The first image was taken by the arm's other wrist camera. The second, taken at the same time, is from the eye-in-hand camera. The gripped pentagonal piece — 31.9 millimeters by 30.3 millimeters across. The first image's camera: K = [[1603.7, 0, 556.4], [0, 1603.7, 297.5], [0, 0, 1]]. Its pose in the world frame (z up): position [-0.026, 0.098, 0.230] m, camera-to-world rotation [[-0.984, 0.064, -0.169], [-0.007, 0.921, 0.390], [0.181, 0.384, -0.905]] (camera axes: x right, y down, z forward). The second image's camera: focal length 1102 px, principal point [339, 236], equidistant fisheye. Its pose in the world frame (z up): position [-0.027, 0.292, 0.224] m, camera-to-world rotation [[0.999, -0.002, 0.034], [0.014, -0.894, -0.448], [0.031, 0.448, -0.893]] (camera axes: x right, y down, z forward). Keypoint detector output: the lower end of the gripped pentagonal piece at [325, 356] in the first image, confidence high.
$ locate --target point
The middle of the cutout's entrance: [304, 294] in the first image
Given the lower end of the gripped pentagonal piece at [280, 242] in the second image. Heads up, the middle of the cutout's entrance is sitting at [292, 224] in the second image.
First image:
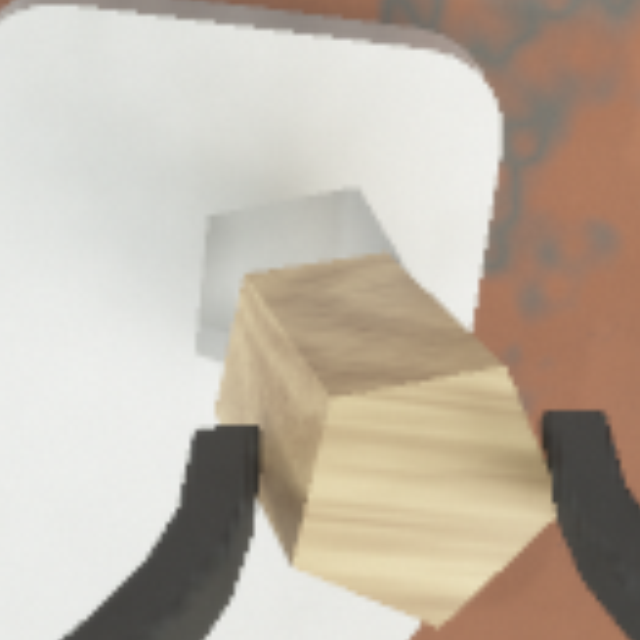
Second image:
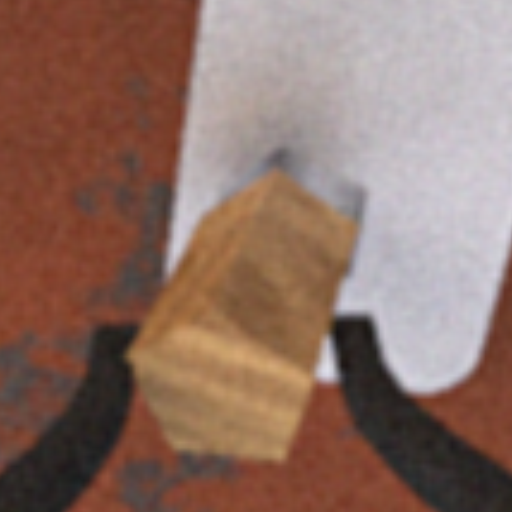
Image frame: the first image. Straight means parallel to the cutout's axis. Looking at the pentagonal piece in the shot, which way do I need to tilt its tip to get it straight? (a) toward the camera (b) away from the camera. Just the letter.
a

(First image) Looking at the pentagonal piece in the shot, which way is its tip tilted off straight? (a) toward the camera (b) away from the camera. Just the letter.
b

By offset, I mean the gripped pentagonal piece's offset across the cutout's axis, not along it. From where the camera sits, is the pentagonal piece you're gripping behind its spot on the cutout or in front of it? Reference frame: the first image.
Behind

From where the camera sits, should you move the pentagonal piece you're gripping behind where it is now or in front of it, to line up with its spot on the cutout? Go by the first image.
In front

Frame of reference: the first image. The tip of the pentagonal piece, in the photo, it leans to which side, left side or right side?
left

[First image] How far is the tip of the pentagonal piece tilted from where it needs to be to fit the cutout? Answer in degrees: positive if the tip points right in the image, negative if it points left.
-11°

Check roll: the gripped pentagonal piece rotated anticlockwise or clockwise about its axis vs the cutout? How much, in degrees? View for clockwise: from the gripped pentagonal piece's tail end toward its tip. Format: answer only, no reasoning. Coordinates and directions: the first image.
Clockwise, 7 degrees
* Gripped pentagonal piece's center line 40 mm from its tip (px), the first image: [408, 467]
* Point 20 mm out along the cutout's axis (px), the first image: [310, 352]
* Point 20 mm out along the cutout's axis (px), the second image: [291, 268]
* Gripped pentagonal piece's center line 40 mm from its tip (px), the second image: [232, 364]
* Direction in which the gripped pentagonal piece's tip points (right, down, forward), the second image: [0.16, -0.51, 0.84]
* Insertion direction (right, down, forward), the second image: [-0.03, -0.45, 0.89]
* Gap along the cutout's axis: 14.8 mm
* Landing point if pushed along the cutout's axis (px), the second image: [281, 211]
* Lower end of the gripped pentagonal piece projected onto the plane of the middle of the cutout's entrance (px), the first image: [320, 313]

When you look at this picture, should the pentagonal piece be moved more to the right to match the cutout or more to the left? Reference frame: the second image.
right

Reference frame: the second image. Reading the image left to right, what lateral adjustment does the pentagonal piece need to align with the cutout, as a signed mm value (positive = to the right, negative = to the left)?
+2.2 mm

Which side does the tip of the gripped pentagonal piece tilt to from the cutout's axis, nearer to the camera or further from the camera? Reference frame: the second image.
Nearer
